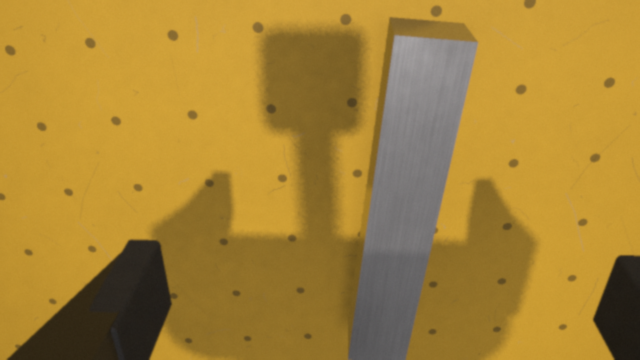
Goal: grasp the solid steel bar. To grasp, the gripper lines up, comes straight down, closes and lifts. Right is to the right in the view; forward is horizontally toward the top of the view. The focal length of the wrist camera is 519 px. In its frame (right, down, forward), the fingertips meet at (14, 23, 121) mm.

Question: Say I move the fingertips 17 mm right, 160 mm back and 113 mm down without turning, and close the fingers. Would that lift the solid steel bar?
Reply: No.

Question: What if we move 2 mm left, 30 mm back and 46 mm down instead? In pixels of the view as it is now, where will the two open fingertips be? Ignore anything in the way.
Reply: (215, 252) and (515, 261)
